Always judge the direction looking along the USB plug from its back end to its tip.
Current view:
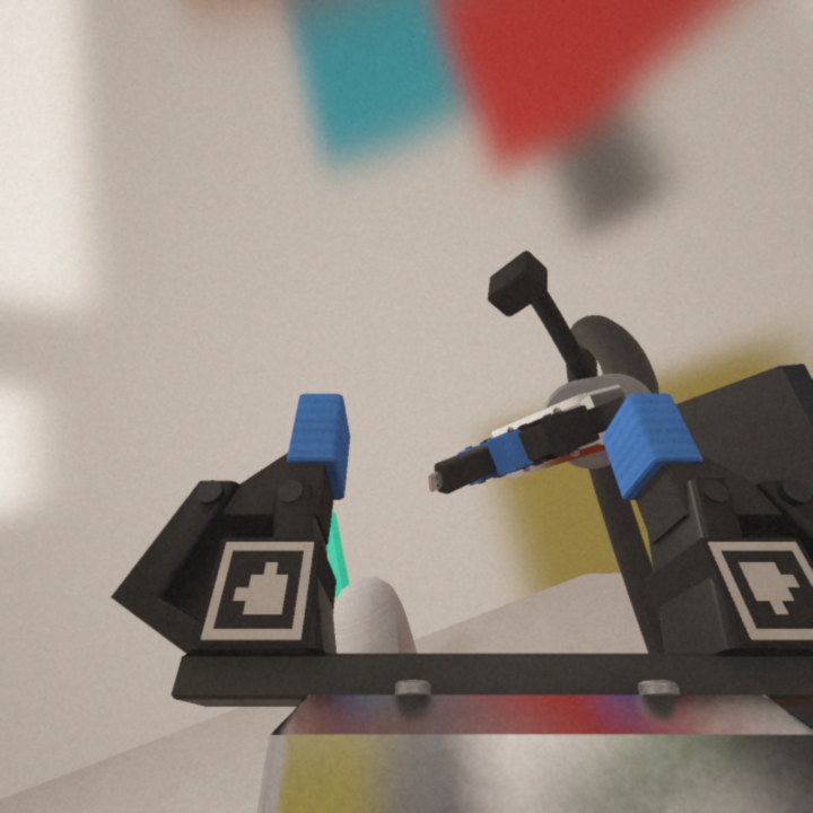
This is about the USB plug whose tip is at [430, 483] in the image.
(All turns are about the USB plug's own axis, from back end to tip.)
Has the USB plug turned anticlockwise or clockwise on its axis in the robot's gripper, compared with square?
anticlockwise
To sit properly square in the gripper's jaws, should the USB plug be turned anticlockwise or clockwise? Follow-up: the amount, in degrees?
clockwise, 23 deg
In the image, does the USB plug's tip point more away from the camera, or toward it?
toward
